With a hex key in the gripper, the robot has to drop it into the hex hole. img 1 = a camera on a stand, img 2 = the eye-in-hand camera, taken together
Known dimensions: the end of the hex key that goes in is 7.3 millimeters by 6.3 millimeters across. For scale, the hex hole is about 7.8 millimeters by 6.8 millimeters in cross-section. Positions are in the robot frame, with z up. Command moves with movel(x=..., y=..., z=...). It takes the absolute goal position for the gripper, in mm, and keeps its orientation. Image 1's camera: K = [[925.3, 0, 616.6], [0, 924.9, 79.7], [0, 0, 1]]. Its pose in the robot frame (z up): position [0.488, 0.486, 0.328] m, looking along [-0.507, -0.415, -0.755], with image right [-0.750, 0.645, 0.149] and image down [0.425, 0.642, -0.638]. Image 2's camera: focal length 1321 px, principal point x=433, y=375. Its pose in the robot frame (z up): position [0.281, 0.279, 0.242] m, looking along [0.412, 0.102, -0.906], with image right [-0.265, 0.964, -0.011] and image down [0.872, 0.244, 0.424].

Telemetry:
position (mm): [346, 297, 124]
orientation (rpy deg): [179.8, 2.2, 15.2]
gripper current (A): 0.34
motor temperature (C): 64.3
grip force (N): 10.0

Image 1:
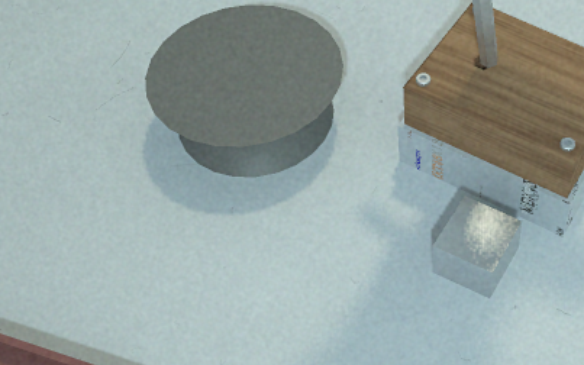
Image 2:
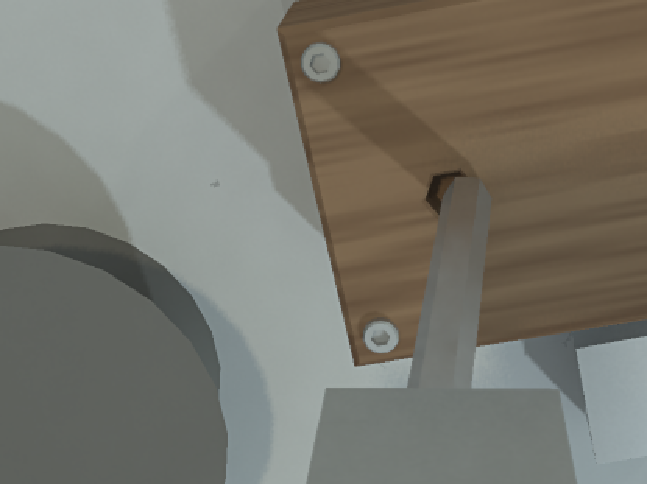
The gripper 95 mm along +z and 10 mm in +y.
movel(x=346, y=307, z=219)
